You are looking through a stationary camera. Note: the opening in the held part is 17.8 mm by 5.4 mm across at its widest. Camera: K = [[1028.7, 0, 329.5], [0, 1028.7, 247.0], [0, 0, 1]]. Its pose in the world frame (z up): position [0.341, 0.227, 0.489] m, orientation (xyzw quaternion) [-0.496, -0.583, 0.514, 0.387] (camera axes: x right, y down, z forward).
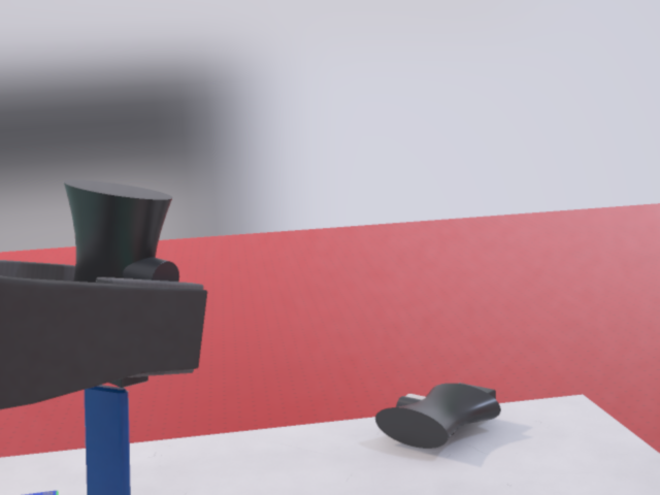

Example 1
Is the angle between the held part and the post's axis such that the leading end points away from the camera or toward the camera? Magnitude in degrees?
Away, 6°

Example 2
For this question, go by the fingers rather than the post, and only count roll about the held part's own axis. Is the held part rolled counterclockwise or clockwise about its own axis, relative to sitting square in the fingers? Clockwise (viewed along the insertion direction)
Clockwise

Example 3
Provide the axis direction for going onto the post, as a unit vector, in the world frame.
[0.10, -0.03, -0.99]

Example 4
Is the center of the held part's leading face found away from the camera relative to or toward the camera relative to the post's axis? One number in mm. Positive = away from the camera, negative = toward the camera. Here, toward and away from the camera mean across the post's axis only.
+1

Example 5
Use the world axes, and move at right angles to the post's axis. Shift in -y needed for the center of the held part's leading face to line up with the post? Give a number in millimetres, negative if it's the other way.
+1

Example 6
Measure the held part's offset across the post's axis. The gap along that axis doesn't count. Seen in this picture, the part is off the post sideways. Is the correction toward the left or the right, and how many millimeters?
Toward the left, 2 mm

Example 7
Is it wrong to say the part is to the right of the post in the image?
No

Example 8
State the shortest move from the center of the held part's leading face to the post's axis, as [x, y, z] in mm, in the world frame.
[1.9, -0.9, 0.2]

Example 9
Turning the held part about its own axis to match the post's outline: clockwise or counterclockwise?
Counterclockwise

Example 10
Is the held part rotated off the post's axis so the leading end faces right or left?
Left

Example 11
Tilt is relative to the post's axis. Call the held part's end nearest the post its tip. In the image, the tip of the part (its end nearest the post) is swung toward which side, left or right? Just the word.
left
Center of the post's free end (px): [105, 386]
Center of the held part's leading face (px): [110, 375]
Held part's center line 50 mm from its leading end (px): [115, 212]
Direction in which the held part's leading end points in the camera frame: [-0.07, 0.98, 0.18]
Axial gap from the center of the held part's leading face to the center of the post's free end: 3 mm
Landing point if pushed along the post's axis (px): [111, 385]
